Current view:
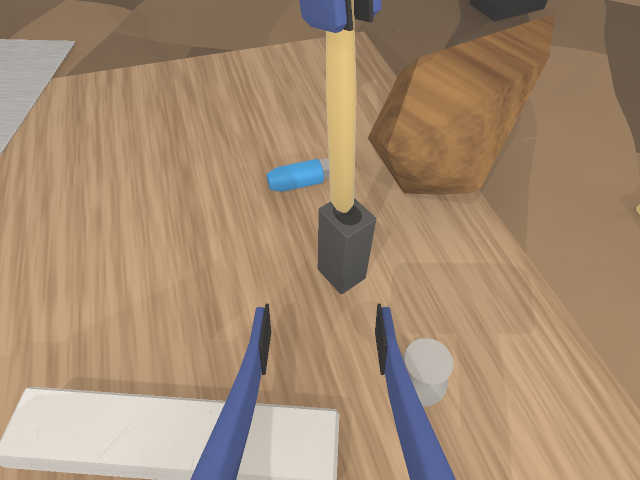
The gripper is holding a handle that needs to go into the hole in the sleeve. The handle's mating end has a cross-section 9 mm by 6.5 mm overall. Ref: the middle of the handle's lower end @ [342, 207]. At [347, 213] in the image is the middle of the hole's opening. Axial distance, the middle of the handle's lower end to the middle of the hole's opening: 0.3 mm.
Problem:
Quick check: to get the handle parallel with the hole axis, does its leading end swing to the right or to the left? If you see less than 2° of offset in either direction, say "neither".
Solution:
left
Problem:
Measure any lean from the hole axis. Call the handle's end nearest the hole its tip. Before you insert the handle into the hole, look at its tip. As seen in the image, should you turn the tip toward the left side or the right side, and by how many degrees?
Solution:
The left side, 3 degrees
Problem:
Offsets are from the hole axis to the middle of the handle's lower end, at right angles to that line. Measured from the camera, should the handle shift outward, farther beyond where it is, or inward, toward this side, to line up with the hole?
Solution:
Inward
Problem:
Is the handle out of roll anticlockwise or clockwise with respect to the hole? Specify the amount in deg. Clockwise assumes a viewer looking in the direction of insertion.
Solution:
16° anticlockwise
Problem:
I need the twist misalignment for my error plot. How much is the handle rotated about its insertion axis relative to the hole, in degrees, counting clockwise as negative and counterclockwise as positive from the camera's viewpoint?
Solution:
16°
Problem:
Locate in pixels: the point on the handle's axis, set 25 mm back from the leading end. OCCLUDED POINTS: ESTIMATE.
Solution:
[341, 157]
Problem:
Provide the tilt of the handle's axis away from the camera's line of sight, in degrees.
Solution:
41
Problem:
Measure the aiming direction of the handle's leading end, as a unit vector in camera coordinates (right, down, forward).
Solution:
[0.04, 0.60, 0.80]
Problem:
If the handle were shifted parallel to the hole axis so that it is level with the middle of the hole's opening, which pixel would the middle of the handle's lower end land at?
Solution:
[342, 208]
